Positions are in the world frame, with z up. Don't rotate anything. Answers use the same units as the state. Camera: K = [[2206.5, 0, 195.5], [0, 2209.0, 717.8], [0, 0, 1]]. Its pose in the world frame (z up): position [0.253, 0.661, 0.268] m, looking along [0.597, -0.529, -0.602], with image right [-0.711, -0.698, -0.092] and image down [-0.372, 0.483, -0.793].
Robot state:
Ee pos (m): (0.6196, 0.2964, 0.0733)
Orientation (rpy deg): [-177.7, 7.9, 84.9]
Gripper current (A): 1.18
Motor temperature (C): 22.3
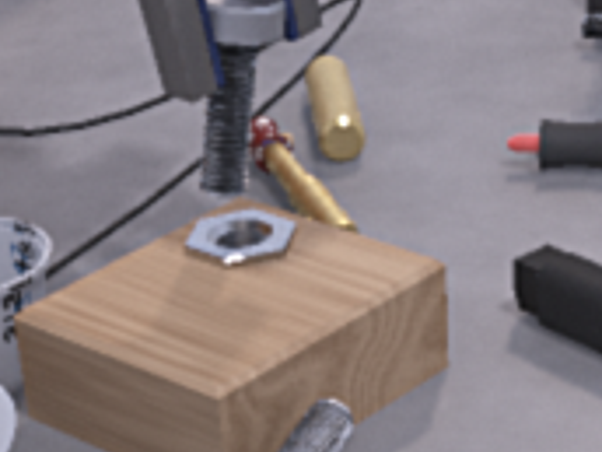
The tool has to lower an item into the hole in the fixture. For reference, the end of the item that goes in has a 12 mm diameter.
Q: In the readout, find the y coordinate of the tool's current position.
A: 0.2964 m
